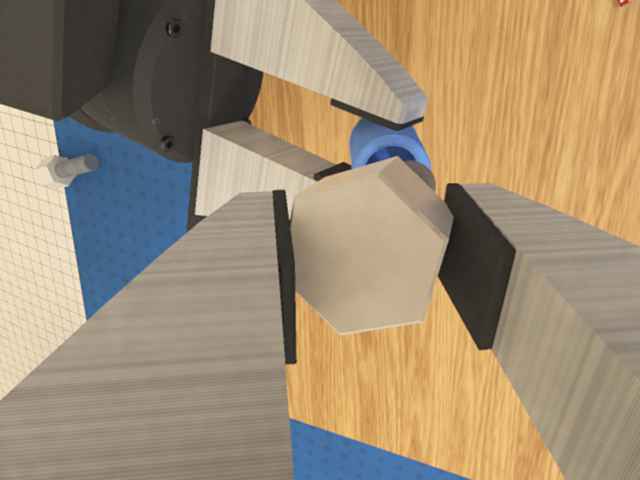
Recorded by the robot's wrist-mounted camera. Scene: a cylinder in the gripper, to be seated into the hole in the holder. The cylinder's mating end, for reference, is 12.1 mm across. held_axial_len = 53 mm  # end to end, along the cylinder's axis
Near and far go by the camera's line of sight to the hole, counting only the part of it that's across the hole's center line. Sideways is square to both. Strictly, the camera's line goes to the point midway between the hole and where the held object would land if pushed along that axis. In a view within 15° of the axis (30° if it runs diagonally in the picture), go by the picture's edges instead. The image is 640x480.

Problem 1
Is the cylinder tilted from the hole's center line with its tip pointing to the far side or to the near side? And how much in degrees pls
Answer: Far side, 16.3°
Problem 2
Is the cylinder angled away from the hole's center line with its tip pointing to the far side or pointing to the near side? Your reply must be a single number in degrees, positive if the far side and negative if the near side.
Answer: +16.3
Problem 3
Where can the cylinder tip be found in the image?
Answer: [409, 186]
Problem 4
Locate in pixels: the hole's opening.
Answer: [391, 173]
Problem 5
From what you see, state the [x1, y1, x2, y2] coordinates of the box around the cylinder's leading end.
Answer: [384, 160, 436, 211]
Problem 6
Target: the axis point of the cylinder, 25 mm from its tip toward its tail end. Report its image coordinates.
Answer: [391, 212]
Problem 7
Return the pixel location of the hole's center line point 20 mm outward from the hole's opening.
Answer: [401, 207]
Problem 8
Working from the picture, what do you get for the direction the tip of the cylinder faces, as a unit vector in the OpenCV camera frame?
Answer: [0.30, -0.29, 0.91]
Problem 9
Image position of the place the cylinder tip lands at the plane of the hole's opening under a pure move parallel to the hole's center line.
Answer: [404, 172]
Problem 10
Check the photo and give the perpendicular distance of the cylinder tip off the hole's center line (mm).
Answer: 3.3 mm
